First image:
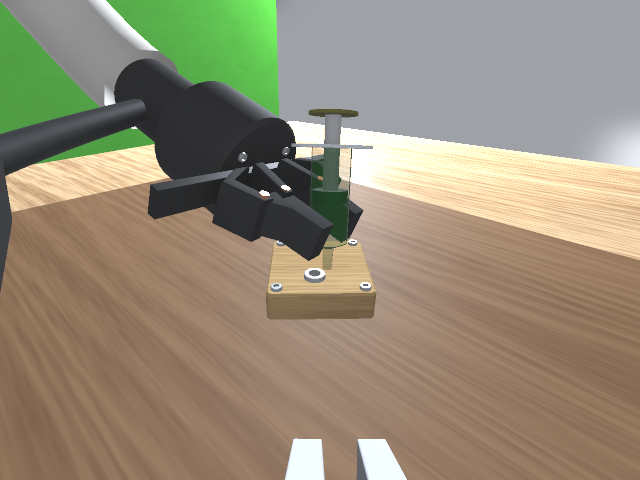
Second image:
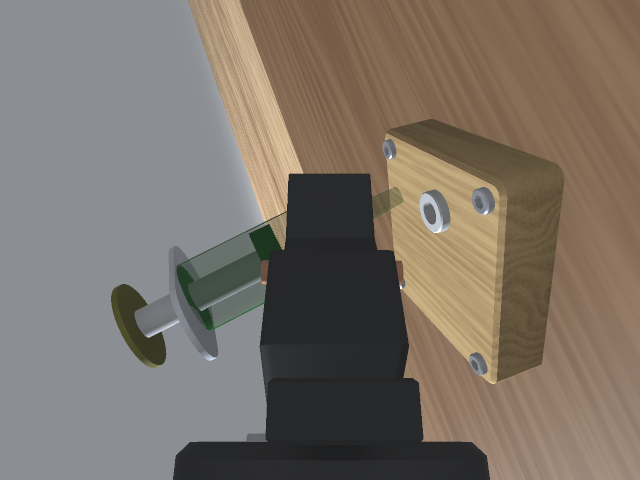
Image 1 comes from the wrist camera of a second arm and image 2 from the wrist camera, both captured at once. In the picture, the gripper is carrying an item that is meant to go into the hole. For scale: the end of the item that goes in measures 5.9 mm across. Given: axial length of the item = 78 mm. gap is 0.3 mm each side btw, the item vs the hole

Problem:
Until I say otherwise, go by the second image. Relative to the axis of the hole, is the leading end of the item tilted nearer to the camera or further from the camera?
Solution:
Nearer
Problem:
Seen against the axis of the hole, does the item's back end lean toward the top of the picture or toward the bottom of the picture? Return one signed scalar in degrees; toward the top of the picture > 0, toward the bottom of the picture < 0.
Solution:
-10
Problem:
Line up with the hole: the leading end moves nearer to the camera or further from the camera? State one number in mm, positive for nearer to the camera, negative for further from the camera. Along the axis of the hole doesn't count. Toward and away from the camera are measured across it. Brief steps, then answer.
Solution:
The second image: leading end at [398, 194], hole at [429, 212]
The first image: leading end at [327, 268], hole at [314, 273]
Let g be the gap along the axis, d the offset away from the second image's camera, and s the offset downward in the second image
s ≈ -7.2 mm
In the second image it looks 6.5 mm out along the axis: 0.9 g + 0.44 d + 0.01 s = 6.5
In the first image it looks 6.5 mm across the axis (right is positive): 0.86 d - 0.52 s = 6.5
Solving: g = 5.7 mm, d = 3.2 mm
=> 3.2
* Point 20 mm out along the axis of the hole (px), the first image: [315, 240]
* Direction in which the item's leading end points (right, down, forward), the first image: [-0.03, 0.97, 0.25]
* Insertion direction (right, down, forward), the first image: [-0.02, 0.89, 0.45]
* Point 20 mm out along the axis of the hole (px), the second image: [362, 233]
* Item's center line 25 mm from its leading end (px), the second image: [318, 235]
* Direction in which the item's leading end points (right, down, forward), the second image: [0.89, -0.45, 0.09]
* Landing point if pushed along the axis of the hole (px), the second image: [417, 189]
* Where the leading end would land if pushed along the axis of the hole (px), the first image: [326, 277]
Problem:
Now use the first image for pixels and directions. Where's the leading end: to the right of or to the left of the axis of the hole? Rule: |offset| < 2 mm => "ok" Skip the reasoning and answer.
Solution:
Right
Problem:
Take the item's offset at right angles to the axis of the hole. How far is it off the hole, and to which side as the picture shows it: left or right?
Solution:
6.6 mm to the right
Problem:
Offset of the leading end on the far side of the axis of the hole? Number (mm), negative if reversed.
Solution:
-4.4
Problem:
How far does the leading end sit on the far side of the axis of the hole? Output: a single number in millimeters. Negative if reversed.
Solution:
-4.4
